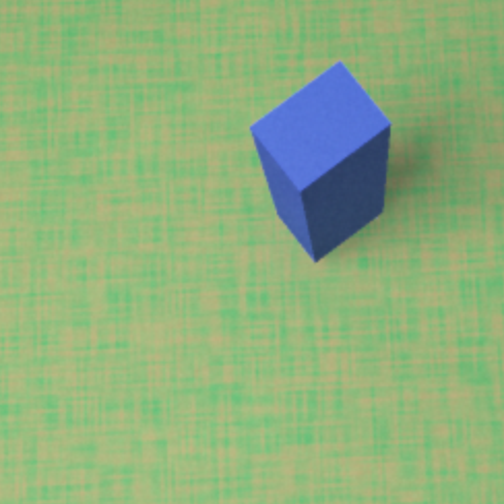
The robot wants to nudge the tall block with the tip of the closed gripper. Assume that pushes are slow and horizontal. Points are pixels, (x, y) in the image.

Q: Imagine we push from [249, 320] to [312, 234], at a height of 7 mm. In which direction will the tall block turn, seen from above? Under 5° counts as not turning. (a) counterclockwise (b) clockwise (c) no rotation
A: c
